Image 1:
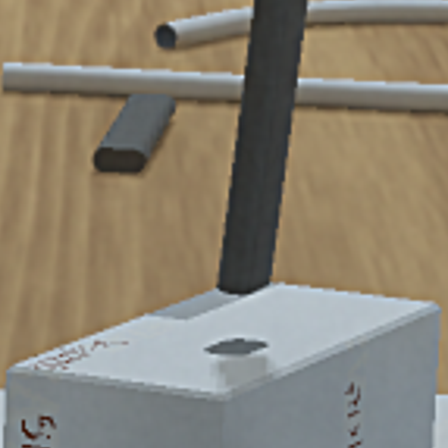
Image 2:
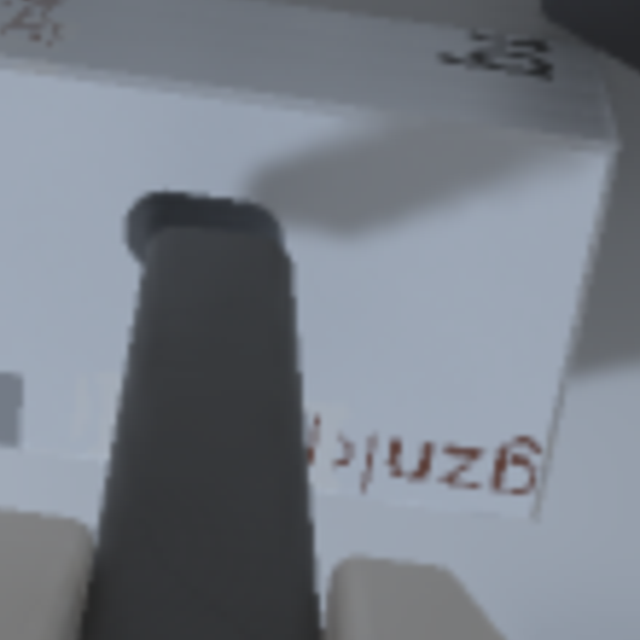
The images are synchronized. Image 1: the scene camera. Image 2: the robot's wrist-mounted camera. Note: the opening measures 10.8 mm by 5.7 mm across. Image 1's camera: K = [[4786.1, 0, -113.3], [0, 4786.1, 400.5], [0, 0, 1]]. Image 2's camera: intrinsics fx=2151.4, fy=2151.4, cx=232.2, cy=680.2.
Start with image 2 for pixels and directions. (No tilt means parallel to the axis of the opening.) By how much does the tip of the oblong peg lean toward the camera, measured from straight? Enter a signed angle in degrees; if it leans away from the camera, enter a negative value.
-6.6°
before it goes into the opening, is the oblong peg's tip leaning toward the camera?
no
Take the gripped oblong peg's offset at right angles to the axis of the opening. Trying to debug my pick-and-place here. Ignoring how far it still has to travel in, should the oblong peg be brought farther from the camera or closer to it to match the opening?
Farther
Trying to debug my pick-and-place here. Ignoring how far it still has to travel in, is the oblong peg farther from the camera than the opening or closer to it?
Closer
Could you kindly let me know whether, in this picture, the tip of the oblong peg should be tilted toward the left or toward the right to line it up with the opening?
The tip should be tilted toward the right.
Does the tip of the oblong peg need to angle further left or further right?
Further right
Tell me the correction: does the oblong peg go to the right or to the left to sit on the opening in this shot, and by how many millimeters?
To the left, 1 millimeter
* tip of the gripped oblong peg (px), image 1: (243, 285)
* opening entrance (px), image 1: (236, 347)
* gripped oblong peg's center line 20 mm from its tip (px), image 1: (265, 123)
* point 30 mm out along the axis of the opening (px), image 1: (248, 98)
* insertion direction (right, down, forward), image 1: [-0.03, 0.98, 0.21]
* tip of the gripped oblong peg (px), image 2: (218, 265)
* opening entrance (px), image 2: (203, 237)
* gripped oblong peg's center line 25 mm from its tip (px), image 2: (213, 383)
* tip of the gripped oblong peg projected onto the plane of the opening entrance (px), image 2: (228, 223)
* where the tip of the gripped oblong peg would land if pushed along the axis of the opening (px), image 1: (240, 350)
